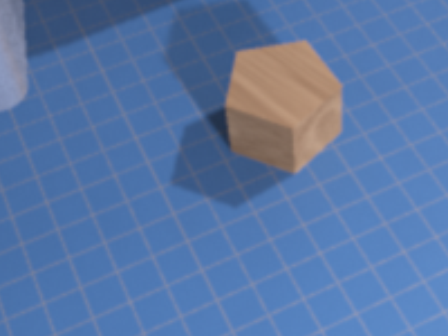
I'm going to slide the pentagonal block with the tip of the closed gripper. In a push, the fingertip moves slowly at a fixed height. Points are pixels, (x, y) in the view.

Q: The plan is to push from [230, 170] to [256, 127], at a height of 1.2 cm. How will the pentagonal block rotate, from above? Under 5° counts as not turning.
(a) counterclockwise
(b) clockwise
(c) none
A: b
